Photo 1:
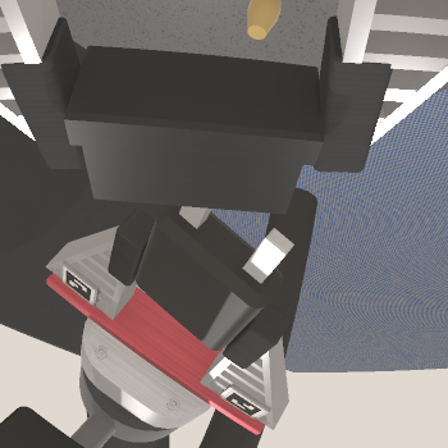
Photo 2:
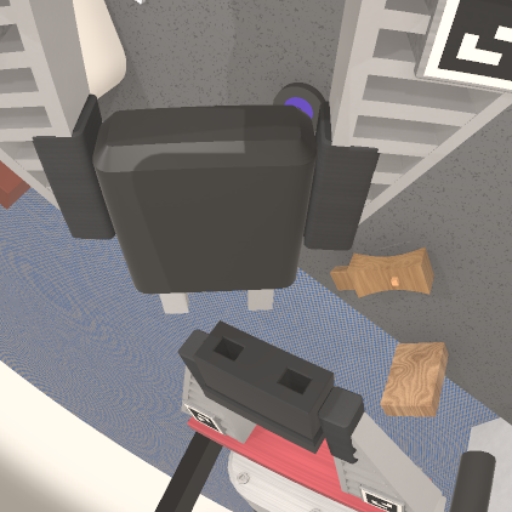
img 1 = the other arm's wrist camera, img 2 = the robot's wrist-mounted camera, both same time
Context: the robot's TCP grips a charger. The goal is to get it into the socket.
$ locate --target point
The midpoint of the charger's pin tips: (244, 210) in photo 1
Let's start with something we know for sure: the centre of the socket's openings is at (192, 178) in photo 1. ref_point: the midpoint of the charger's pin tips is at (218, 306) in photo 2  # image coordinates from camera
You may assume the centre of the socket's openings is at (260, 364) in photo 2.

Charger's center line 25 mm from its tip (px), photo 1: (216, 256)
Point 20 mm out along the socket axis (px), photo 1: (189, 224)
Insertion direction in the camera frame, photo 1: [0.19, -0.53, -0.82]
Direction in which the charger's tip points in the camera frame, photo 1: [0.39, -0.53, -0.75]
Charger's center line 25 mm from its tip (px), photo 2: (213, 253)
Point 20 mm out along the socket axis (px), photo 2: (249, 324)
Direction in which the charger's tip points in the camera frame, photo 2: [-0.10, 0.54, 0.83]
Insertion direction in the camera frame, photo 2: [0.07, 0.65, 0.75]
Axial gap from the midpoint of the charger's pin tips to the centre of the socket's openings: 16.1 mm
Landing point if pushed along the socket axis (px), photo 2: (229, 338)
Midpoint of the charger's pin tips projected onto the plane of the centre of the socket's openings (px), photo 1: (253, 171)
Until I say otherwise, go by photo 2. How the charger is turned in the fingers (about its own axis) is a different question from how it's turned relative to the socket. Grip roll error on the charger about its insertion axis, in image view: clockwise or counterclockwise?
counterclockwise
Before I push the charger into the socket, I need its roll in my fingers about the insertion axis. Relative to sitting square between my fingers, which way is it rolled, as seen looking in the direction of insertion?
Counterclockwise
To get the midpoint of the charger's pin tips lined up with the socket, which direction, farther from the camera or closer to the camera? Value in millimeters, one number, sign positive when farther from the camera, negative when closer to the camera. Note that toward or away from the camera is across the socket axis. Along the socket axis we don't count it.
-11.4
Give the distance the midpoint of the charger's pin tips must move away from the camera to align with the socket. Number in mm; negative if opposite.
-11.4
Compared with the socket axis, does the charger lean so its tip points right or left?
Left
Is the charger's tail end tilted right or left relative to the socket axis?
Right
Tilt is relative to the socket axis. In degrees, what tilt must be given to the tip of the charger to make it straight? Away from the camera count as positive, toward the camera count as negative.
-10°
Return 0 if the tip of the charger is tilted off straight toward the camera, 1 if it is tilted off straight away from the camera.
1
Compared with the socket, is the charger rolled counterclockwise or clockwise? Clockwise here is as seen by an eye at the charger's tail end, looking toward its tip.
Counterclockwise
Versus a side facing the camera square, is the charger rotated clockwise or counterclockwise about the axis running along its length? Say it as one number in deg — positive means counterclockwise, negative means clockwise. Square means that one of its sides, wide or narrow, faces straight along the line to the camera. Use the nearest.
-4
